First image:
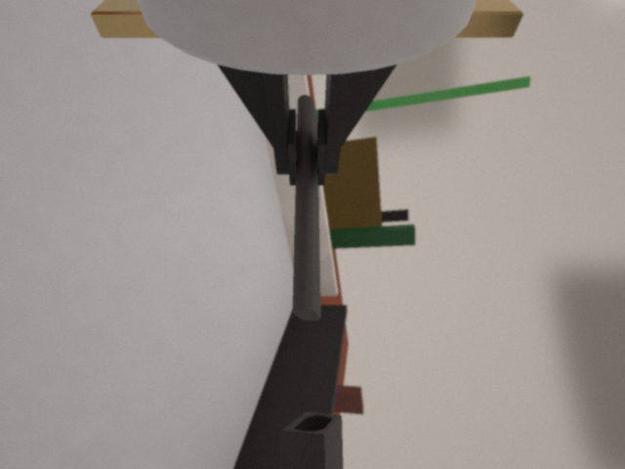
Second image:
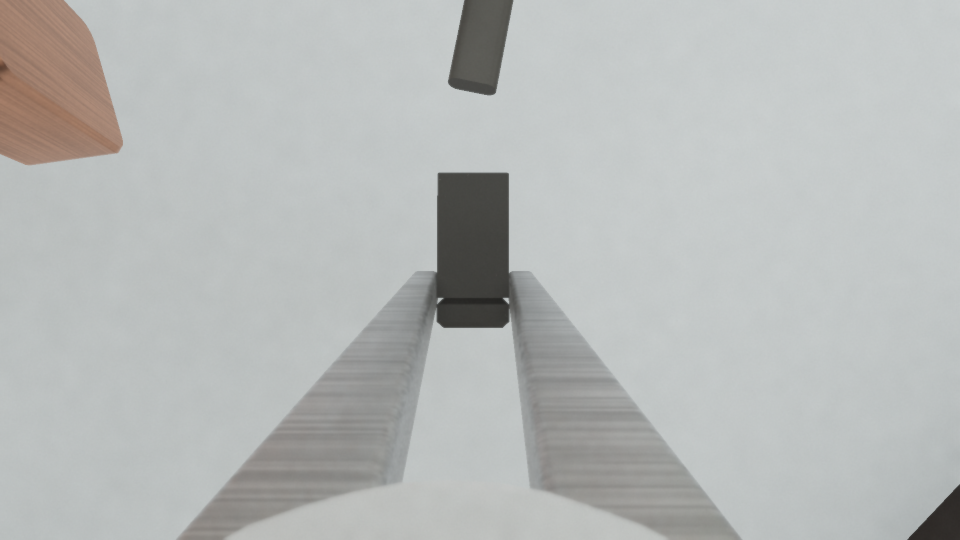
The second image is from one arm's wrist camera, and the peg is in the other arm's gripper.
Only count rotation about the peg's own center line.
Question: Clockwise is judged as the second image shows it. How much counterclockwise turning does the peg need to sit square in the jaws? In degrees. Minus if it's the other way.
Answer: -15

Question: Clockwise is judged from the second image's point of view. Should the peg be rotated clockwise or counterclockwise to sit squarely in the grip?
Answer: clockwise
